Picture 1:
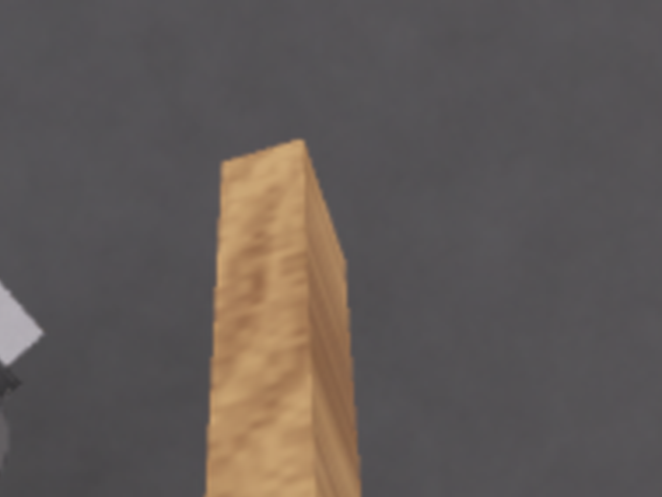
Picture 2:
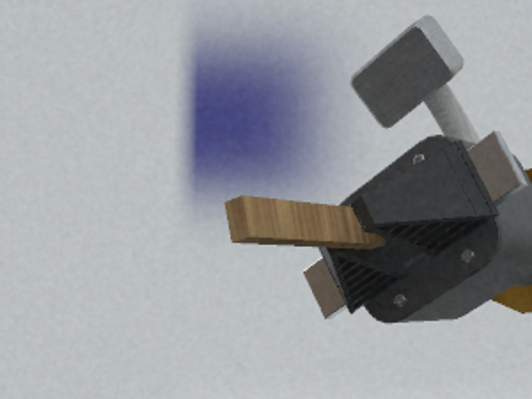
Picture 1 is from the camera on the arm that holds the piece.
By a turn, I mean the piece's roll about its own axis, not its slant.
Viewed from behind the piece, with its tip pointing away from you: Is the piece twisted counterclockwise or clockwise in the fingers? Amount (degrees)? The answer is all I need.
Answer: 18° counterclockwise

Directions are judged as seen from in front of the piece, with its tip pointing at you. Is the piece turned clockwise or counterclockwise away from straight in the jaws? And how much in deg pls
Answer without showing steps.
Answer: 18° clockwise

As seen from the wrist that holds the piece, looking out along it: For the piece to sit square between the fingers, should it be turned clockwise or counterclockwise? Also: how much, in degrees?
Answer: 18° clockwise
